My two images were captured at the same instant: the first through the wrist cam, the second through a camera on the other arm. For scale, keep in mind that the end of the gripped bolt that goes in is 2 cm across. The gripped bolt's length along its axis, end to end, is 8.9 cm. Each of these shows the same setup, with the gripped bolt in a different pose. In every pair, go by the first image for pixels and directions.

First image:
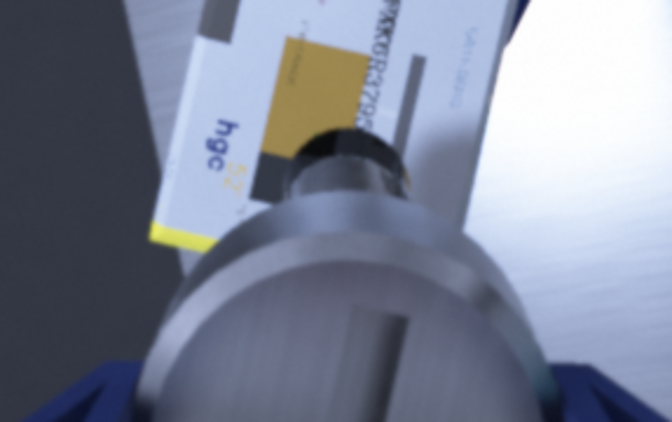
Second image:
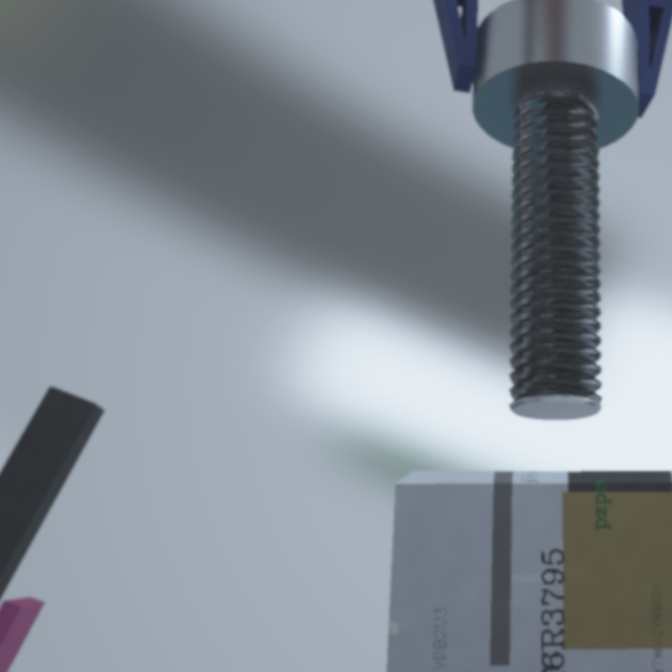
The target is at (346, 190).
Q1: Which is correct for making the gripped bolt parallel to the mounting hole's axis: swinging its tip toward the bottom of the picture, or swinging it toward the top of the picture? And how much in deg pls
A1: 0°

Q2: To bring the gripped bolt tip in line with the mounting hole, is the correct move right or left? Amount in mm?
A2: Right, 0.1 mm

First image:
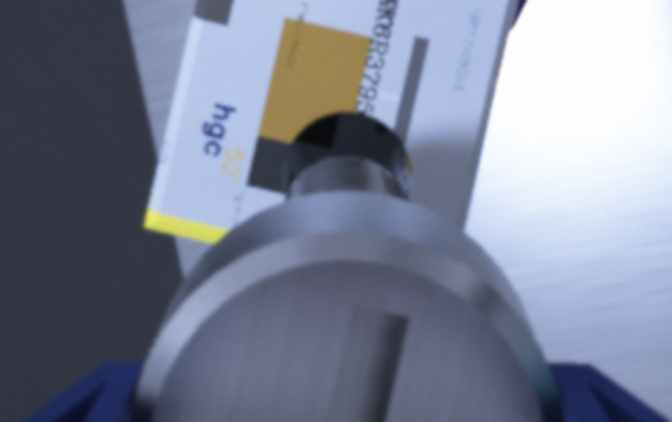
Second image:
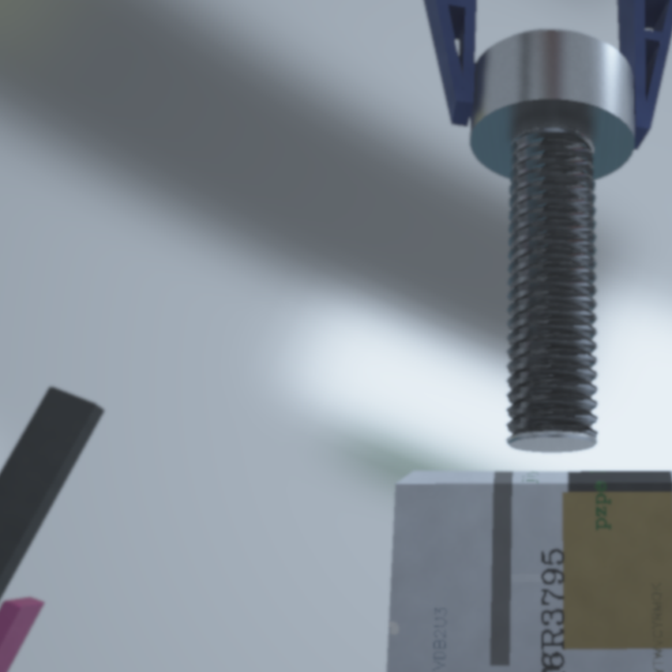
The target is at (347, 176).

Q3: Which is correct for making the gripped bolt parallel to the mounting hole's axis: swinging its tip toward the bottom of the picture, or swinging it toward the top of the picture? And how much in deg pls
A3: 0°

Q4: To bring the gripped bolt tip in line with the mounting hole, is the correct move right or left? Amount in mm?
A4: Right, 0.2 mm

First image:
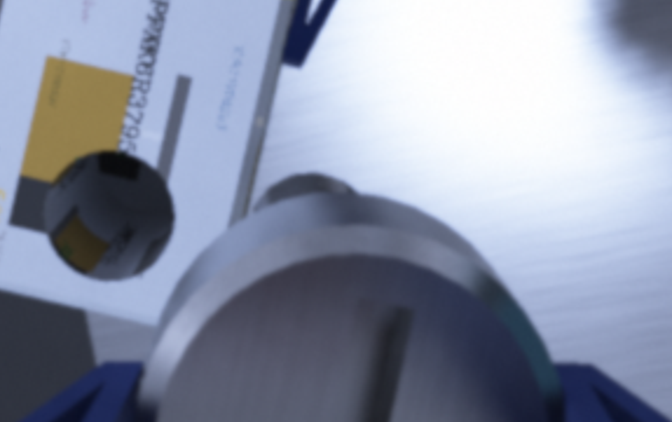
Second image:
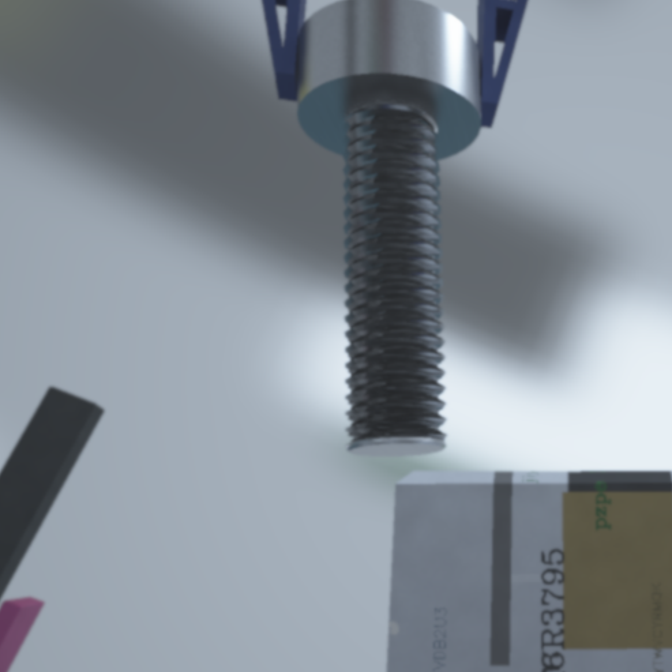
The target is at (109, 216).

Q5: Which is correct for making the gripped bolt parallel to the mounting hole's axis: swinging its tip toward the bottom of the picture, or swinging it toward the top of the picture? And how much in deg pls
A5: Up, 2°

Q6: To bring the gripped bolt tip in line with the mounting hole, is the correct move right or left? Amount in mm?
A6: Left, 31.7 mm

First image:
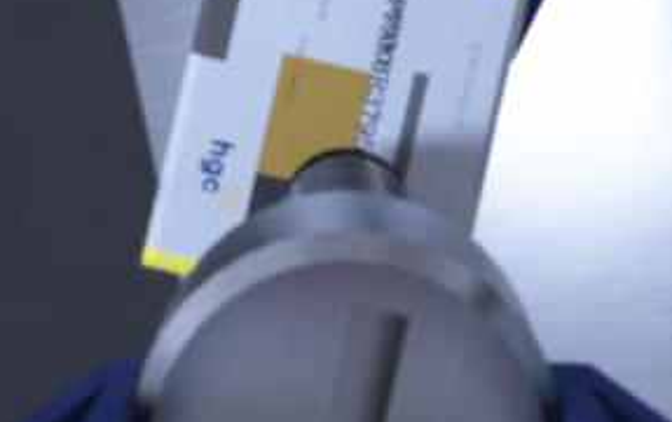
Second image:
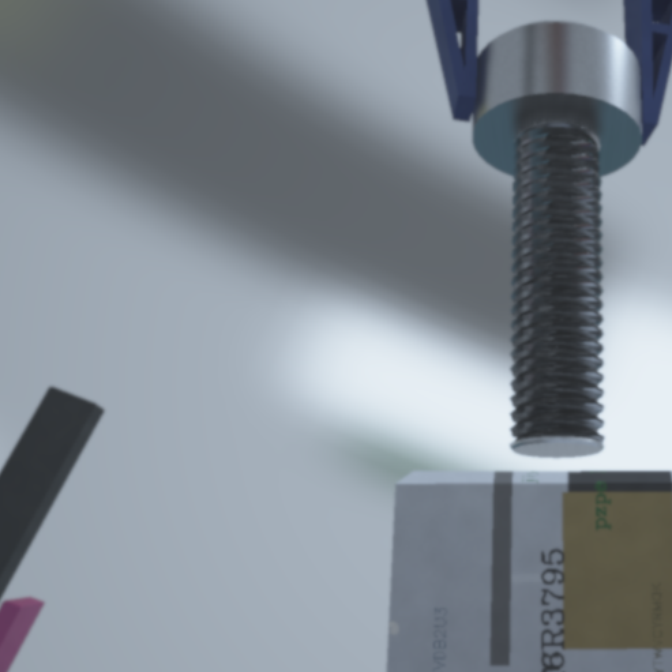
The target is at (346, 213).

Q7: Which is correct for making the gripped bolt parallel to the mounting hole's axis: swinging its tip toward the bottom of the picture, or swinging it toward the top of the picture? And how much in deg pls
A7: 0°

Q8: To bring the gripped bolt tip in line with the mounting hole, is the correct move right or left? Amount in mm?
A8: 0.0 mm

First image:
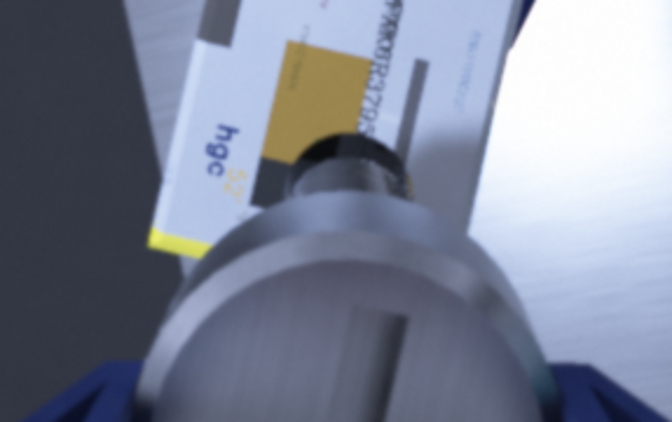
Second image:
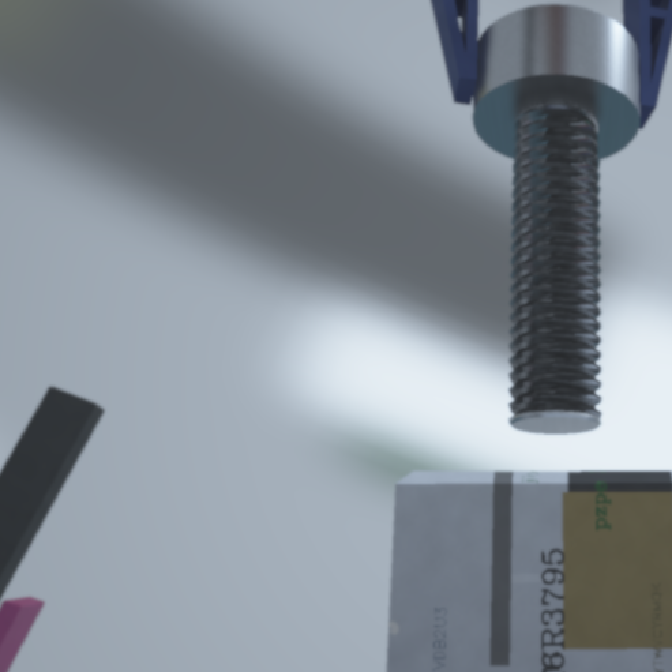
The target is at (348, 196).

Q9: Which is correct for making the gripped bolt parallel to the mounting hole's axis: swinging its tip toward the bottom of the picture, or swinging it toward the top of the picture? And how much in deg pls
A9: 0°

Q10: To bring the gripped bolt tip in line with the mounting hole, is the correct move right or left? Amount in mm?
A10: 0.0 mm
